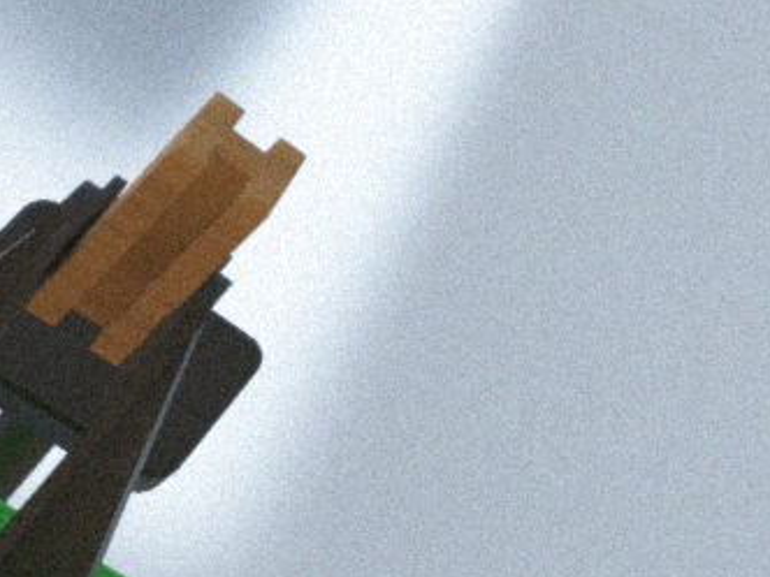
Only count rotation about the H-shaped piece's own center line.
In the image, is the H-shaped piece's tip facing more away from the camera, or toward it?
Toward
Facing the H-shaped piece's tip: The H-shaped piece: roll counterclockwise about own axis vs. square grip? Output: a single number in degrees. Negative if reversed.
+6
